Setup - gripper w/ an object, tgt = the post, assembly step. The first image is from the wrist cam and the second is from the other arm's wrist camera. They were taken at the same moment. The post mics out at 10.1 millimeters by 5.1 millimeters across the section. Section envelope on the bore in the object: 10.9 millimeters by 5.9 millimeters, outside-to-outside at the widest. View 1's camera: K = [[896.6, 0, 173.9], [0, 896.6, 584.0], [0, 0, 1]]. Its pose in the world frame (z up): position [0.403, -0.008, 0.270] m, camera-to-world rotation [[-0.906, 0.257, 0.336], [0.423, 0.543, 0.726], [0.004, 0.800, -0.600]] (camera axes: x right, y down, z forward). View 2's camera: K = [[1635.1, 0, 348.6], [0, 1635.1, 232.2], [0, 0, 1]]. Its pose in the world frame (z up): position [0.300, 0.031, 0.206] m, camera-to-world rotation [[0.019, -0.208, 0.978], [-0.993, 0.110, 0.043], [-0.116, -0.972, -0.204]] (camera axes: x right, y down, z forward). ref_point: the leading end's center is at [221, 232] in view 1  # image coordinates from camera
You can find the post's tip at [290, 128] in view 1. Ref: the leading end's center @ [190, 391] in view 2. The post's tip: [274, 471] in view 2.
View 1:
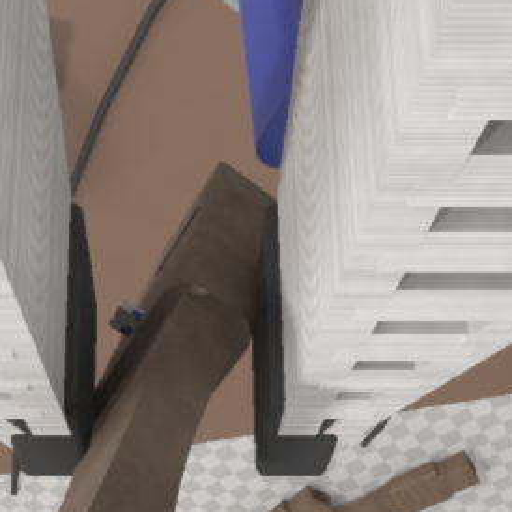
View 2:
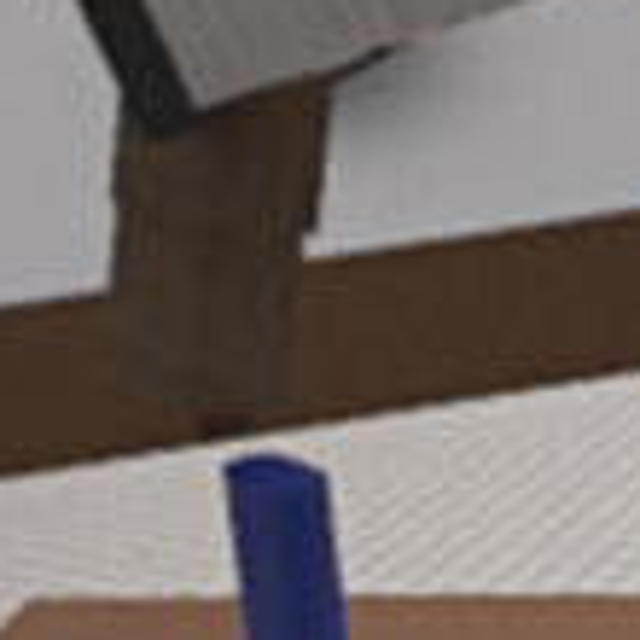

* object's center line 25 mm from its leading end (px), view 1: [180, 332]
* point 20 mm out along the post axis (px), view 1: [305, 225]
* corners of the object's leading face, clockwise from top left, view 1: [221, 157], [288, 207], [222, 299], [159, 256]
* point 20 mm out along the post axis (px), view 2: [238, 200]
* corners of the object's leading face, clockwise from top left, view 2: [95, 372], [200, 372], [291, 410], [179, 412]
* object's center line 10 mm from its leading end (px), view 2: [203, 265]
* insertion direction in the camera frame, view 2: [0.12, 0.97, 0.20]
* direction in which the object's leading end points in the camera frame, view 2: [-0.11, 0.99, 0.08]
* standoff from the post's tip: 3 mm
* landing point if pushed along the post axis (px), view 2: [196, 429]
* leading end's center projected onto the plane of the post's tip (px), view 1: [220, 218]

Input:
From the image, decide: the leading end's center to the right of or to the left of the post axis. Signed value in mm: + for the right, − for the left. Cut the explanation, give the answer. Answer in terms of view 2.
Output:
-5

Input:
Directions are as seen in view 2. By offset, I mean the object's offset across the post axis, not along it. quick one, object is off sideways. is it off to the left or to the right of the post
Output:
to the left

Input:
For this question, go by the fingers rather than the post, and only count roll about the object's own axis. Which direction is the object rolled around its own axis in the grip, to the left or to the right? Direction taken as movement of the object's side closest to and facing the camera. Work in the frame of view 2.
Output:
left

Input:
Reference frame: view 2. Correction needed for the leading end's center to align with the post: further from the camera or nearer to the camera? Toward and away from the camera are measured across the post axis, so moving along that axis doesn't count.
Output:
nearer

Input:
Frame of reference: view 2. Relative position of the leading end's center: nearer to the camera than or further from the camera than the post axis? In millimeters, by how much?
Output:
12 mm further

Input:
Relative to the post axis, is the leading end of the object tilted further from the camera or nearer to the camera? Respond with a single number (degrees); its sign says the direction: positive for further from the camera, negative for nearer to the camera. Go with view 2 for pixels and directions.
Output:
-6

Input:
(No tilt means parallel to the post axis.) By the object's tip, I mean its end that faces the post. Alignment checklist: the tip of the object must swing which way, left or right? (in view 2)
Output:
right
